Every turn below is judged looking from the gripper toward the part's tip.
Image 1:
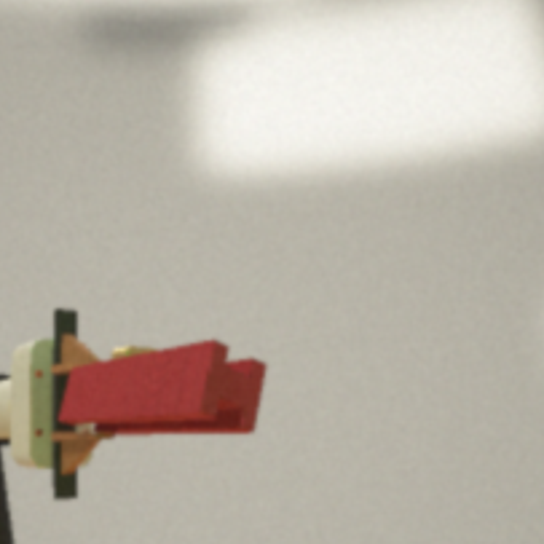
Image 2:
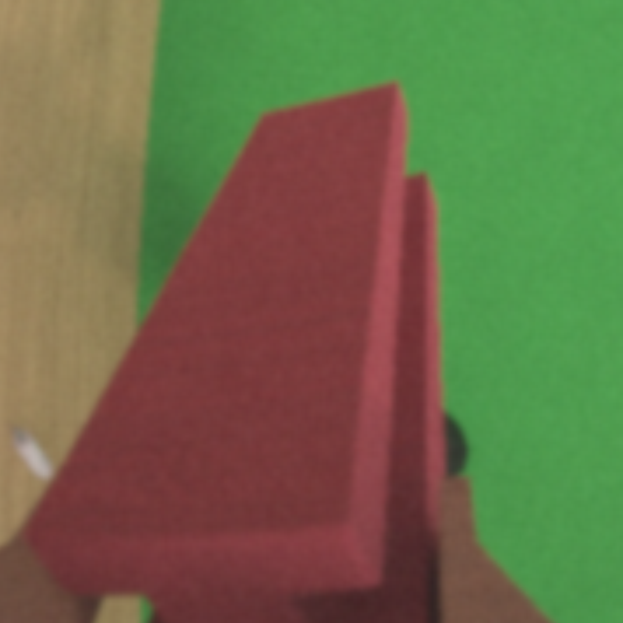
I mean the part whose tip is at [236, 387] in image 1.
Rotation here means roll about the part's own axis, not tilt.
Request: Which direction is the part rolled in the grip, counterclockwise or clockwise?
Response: Counterclockwise
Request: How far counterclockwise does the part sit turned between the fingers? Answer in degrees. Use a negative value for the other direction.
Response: 15
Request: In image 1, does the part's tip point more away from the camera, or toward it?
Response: Toward
